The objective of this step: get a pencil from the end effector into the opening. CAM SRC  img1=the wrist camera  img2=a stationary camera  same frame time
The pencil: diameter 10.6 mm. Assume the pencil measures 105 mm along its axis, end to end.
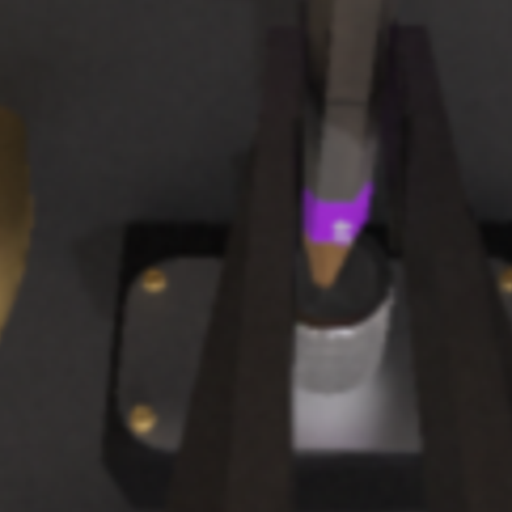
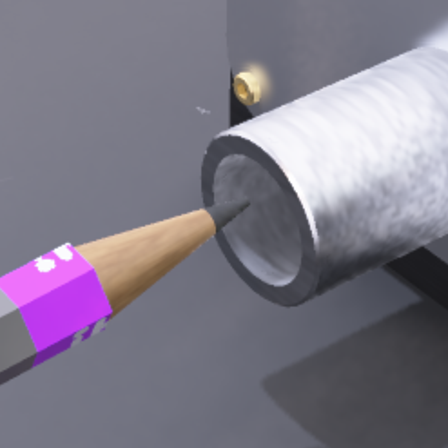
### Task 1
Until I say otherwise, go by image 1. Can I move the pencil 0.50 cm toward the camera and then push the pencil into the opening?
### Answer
Not yet. That move goes the wrong way. Tilt the pencil's back end 2.7° left and 7.5° toward the camera, pivoting on its leading end. Move the pencil 0.50 cm away from the camera. Then push it straight in.
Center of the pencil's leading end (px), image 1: [321, 295]
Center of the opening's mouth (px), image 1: [330, 277]
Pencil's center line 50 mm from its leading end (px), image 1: [344, 85]
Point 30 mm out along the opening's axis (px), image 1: [334, 185]
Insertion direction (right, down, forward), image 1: [0.00, 0.67, 0.74]
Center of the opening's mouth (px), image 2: [256, 220]
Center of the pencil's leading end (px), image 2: [247, 201]
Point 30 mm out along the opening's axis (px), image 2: [41, 318]
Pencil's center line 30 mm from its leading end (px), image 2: [22, 320]
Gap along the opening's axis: 0.28 cm
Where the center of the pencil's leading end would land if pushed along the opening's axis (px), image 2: [266, 192]
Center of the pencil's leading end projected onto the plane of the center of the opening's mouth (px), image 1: [321, 302]
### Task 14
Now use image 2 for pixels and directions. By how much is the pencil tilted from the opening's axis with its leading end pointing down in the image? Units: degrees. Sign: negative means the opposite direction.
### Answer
-3.2
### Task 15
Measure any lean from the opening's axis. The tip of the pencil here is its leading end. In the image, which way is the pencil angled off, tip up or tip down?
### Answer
Tip up
